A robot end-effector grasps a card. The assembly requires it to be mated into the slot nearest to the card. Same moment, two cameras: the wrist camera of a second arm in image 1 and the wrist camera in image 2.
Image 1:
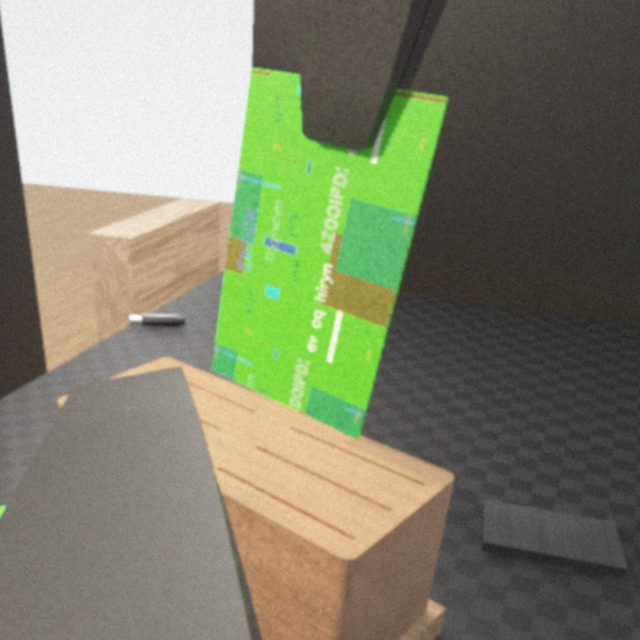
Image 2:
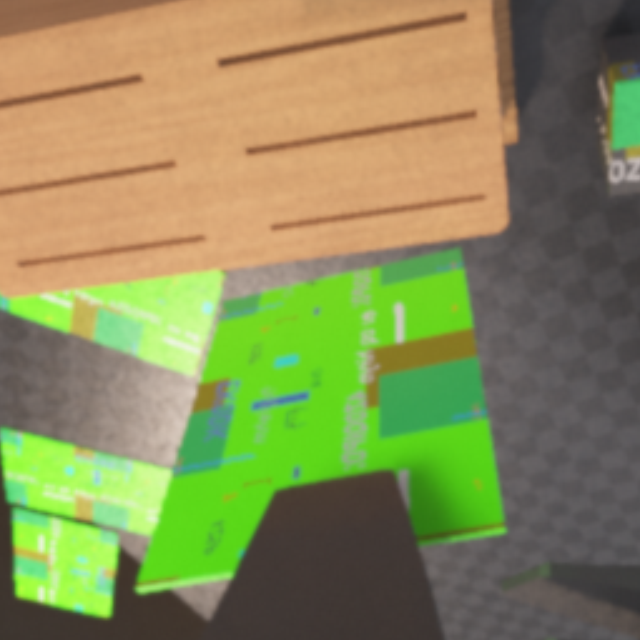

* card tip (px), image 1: [280, 402]
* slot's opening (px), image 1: [281, 500]
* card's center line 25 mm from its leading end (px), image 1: [295, 324]
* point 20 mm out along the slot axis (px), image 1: [284, 446]
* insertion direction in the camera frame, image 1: [0.02, 0.87, 0.50]
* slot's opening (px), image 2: [374, 212]
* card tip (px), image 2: [339, 276]
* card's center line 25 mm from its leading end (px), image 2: [334, 335]
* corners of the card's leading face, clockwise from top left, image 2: [229, 298], [453, 248], [454, 252], [231, 302]
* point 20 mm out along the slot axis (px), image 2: [367, 255]
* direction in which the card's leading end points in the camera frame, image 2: [0.00, -0.69, 0.73]
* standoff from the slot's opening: 32.1 mm
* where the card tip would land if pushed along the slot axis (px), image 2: [354, 205]
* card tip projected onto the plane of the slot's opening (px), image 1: [275, 491]
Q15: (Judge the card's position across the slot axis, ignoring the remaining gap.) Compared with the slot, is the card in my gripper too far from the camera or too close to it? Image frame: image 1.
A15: It's too far from the camera.
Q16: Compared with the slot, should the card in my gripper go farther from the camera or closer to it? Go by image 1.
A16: It should go closer to the camera.
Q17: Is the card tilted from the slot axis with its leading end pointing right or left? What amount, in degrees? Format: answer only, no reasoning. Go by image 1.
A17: 7° left
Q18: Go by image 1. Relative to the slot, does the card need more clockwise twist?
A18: Yes.
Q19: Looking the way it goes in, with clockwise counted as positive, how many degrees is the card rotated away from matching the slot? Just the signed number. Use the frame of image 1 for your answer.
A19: -3
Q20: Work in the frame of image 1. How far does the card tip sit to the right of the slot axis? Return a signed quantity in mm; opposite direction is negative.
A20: -2.1
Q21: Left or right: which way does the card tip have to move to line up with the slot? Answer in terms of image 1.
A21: right
